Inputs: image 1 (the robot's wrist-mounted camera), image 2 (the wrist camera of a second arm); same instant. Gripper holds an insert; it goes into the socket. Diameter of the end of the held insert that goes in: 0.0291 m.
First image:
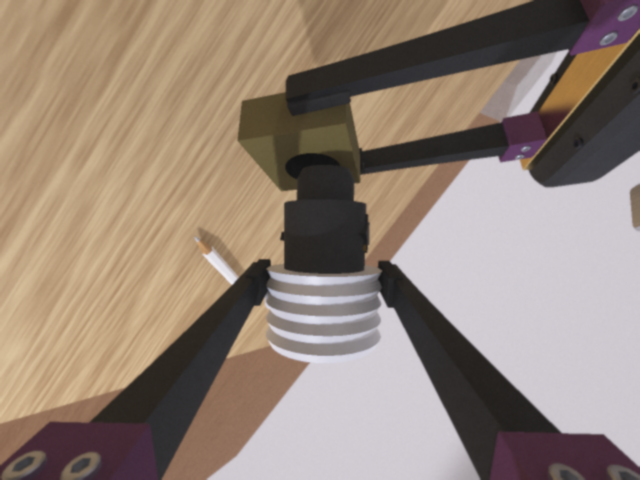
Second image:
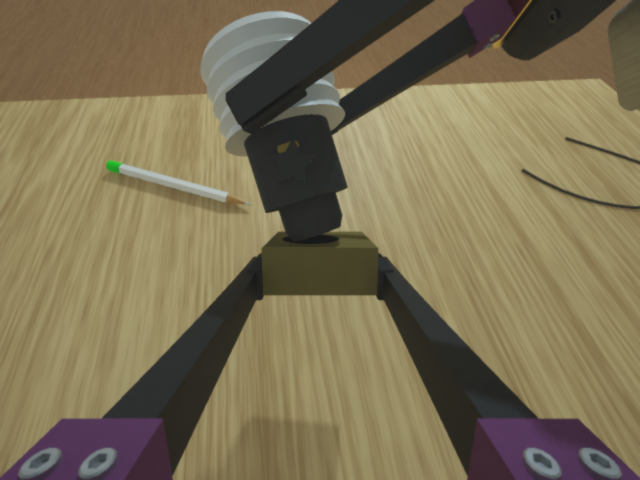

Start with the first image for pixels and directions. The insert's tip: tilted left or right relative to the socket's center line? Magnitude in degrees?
0 degrees
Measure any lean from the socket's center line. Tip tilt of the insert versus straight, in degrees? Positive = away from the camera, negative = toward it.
-18°
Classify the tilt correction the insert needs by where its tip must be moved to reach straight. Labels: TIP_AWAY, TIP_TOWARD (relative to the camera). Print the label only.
TIP_AWAY
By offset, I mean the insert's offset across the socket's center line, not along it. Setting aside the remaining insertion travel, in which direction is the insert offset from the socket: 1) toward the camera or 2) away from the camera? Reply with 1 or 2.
1
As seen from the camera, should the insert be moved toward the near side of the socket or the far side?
far
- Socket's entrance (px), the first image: (313, 169)
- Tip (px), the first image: (325, 170)
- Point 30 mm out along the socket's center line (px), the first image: (311, 222)
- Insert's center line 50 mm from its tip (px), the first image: (324, 269)
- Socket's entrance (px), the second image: (310, 238)
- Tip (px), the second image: (317, 233)
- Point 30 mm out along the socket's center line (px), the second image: (310, 179)
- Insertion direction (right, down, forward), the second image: [0.00, 0.98, 0.17]
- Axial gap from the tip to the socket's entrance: 3.8 mm
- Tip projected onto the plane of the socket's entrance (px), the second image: (317, 241)
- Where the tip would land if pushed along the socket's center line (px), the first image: (325, 164)
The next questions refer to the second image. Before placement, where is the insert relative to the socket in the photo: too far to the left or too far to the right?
It's too far to the right.
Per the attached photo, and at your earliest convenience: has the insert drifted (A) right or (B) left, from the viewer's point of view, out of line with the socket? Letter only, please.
A
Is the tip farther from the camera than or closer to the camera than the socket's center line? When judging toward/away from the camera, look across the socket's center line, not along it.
Closer
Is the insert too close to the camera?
Yes.
